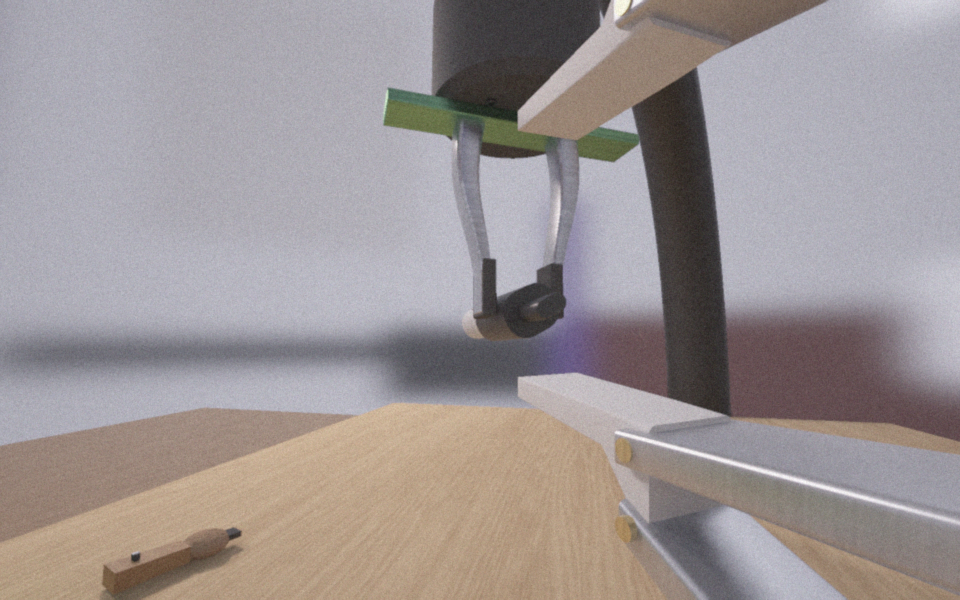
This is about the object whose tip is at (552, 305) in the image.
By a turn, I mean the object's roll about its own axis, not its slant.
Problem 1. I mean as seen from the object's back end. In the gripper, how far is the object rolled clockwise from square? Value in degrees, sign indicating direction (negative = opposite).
28

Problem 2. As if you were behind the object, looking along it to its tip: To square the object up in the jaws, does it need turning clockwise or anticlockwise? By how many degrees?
anticlockwise, 28 deg

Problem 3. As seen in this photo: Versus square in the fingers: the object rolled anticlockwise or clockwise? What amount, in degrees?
anticlockwise, 28 deg

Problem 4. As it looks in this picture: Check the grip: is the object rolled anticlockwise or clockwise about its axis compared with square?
anticlockwise
